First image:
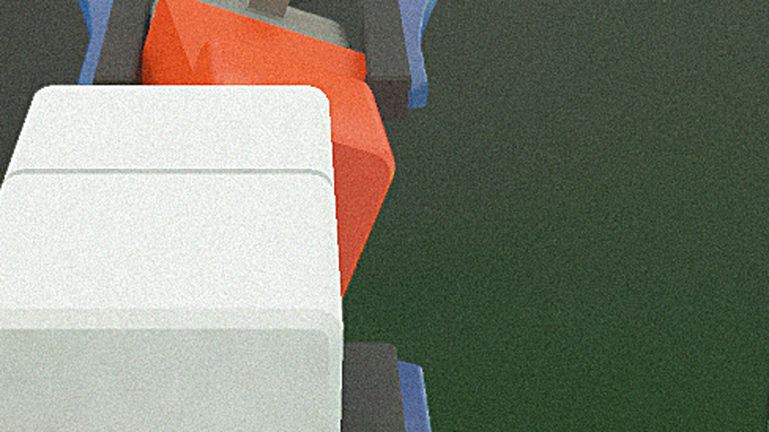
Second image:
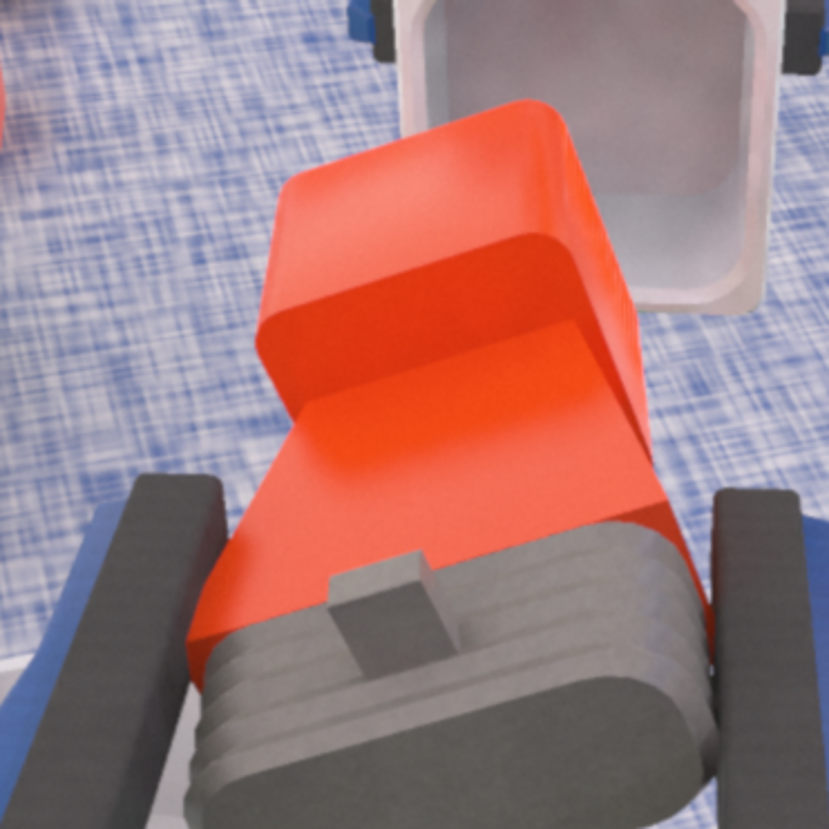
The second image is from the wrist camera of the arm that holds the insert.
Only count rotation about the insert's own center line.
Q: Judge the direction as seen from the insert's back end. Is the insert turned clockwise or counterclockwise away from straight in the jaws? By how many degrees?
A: 19° counterclockwise

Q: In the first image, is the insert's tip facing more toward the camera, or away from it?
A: Toward
